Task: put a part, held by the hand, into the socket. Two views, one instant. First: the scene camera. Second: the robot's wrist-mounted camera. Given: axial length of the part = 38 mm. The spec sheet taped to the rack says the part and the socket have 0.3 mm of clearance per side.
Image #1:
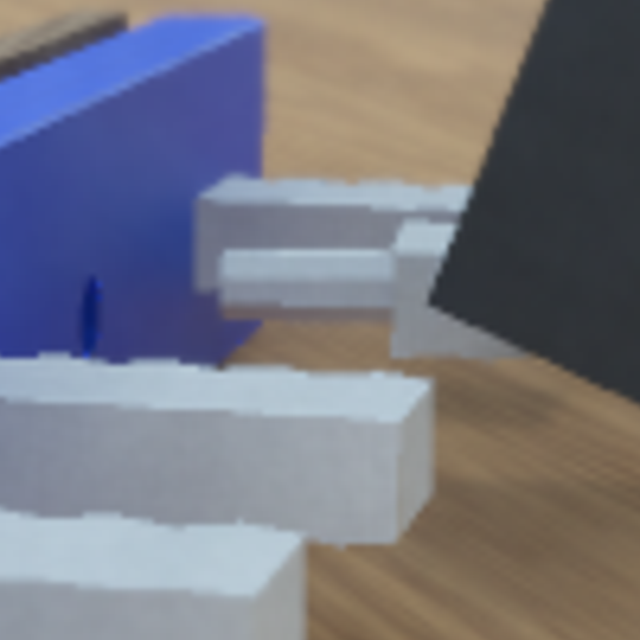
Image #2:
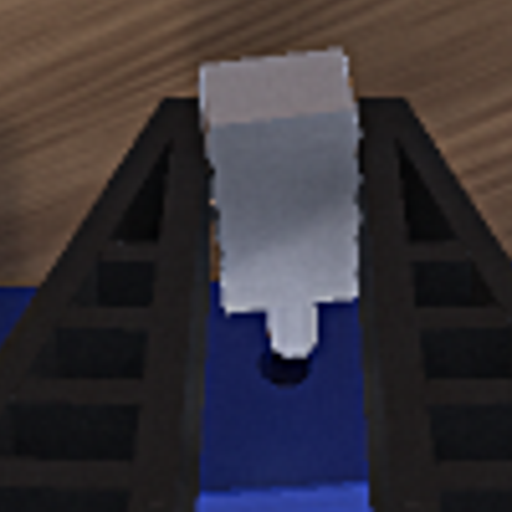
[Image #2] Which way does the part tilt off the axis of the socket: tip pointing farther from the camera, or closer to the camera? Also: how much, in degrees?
Farther, 2 degrees

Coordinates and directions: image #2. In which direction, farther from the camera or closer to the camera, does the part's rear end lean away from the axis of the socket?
Closer

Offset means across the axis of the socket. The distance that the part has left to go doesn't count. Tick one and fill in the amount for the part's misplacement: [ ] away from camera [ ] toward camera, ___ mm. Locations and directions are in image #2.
Toward camera, 2.4 mm

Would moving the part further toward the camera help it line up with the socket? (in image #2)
No

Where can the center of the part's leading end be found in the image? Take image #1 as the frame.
(223, 284)

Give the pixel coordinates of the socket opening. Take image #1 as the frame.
(90, 316)

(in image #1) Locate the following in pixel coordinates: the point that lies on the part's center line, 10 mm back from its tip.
(382, 287)

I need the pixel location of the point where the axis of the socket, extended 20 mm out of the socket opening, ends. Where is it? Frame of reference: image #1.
(402, 332)

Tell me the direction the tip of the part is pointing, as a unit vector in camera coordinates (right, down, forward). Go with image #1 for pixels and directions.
[-1.00, -0.01, 0.08]

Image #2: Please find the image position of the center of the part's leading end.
(293, 337)

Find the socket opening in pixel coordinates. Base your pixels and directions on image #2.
(285, 363)

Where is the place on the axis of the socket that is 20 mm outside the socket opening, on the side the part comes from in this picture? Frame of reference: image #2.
(300, 246)

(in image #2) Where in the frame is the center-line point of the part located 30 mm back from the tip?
(280, 145)

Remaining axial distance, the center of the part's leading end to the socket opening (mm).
8.6 mm

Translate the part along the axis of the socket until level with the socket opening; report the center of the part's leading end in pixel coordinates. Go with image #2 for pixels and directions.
(287, 385)

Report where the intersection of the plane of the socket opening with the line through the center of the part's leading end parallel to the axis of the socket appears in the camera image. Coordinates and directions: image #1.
(91, 278)
